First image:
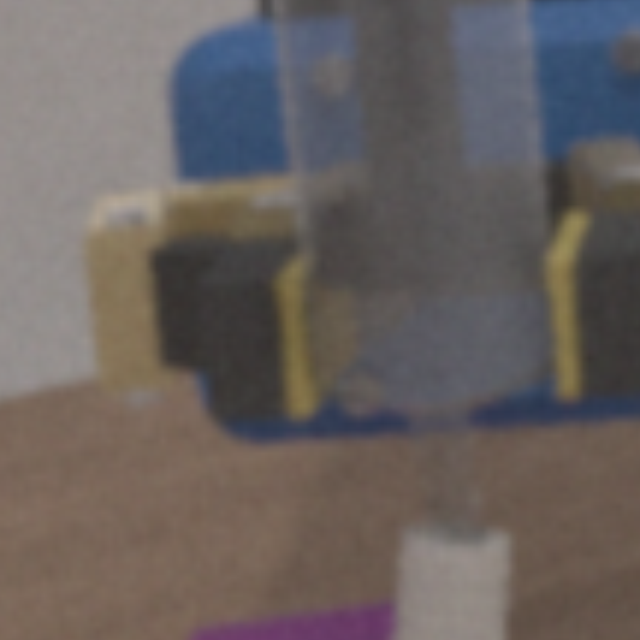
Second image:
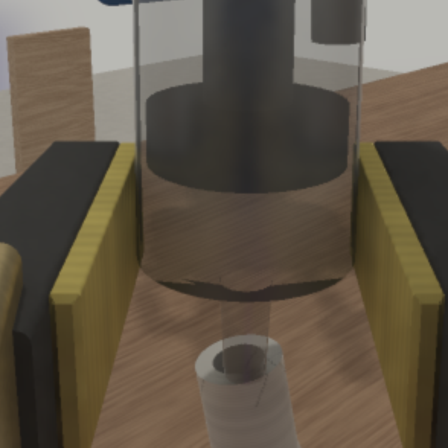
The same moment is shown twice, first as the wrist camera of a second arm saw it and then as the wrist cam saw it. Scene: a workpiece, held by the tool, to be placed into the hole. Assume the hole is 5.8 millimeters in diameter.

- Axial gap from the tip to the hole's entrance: 0.5 mm
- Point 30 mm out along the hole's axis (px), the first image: (483, 205)
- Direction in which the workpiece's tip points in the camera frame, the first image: [0.10, 0.97, 0.21]
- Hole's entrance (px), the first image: (457, 537)

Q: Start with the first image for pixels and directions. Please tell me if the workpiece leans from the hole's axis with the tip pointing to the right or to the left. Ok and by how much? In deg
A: 10 degrees right

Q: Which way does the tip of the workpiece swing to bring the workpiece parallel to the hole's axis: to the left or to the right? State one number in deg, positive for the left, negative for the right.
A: 10
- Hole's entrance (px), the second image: (238, 358)

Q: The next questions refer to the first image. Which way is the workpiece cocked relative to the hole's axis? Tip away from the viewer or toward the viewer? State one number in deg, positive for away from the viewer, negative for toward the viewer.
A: 0

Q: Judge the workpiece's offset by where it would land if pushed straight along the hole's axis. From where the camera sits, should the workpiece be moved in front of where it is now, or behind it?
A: in front

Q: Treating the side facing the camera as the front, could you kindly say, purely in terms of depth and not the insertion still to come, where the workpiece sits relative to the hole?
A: Behind it
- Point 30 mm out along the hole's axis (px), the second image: (190, 95)
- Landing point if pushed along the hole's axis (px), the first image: (452, 526)
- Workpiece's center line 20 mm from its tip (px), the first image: (430, 305)
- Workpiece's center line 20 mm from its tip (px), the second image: (246, 191)
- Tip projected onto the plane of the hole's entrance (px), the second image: (245, 377)
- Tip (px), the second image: (244, 372)
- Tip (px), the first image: (452, 521)
